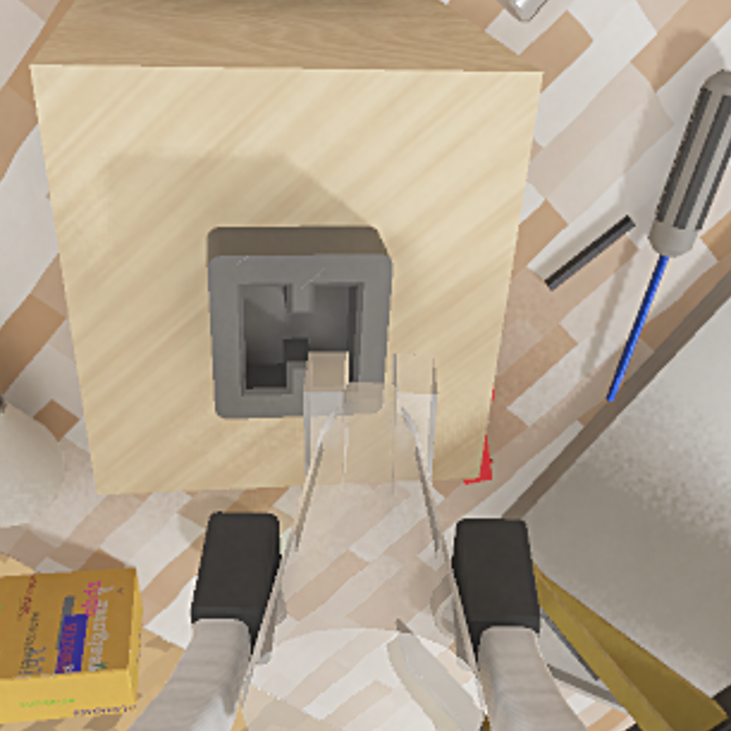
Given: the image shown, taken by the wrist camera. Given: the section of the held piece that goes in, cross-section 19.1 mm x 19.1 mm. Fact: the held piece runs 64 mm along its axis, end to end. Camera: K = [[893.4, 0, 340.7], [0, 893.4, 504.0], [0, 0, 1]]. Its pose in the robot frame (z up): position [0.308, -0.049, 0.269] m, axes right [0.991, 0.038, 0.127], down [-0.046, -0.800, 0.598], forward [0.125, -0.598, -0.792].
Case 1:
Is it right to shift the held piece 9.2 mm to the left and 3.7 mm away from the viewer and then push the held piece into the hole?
Not yet. Swing the held piece's back end 9° to the right and 3° away from the viewer, pivoting on its tip. Then make that move, and slide it straight in.
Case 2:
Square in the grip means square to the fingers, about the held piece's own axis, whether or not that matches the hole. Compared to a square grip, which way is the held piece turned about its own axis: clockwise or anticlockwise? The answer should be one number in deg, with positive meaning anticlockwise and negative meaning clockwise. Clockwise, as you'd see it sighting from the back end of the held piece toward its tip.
0
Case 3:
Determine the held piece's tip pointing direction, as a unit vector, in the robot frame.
[0.17, -0.01, -0.99]
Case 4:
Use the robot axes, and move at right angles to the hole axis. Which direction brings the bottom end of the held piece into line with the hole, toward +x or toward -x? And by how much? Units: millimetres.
8.0 mm -x
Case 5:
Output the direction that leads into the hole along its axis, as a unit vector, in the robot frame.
[0.00, 0.00, -1.00]
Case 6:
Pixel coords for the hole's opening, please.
(300, 340)
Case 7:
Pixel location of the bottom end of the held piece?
(370, 401)
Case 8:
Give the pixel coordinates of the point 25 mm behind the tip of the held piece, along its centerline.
(367, 491)
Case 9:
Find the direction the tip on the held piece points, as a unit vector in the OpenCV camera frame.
[0.04, -0.59, 0.81]
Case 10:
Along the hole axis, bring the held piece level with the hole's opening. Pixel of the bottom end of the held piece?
(342, 311)
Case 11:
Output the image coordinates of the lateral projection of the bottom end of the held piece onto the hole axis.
(319, 434)
